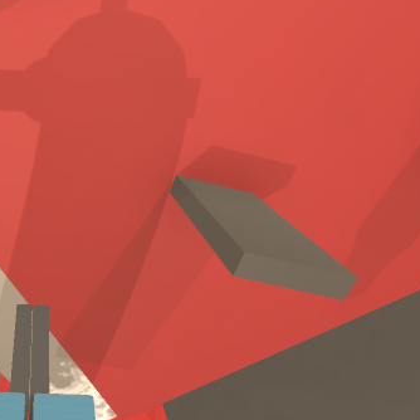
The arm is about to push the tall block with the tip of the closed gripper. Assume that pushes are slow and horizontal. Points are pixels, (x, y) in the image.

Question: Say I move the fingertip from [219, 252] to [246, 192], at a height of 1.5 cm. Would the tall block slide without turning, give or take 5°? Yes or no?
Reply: No
